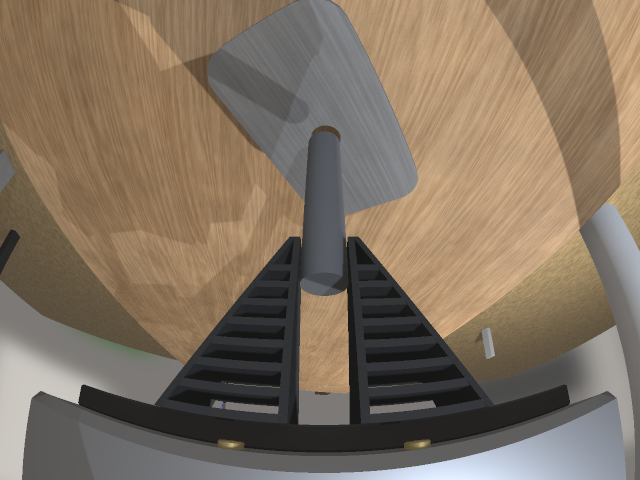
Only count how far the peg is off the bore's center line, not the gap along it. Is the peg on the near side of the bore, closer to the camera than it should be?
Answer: Yes

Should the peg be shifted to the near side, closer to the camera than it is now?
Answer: No

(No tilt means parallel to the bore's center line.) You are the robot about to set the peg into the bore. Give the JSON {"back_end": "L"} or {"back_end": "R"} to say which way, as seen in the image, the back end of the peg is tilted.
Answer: {"back_end": "R"}
